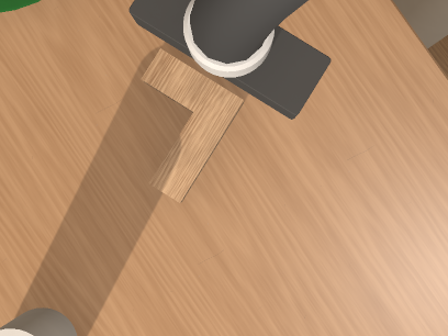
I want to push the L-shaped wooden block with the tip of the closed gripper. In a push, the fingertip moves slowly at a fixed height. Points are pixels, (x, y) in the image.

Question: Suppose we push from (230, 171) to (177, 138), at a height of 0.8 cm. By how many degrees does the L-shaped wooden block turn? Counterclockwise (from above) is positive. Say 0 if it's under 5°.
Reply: -21
